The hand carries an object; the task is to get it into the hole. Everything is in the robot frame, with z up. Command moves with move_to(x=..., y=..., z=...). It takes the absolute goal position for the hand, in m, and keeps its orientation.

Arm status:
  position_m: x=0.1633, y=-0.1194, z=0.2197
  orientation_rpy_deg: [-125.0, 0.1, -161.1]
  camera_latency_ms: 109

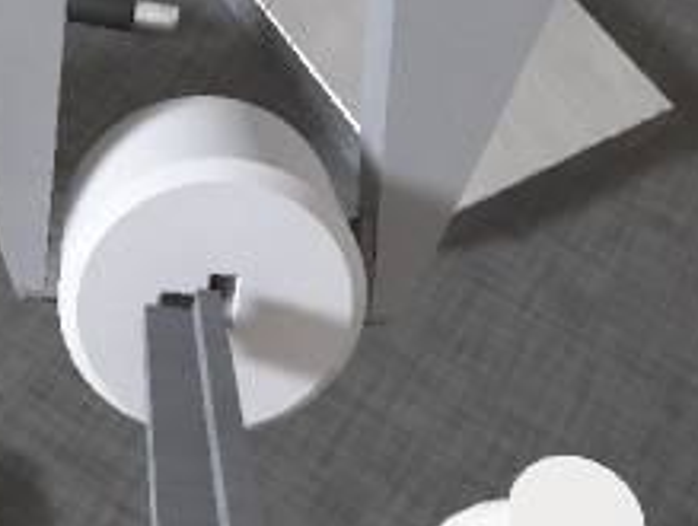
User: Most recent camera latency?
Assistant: 109 ms
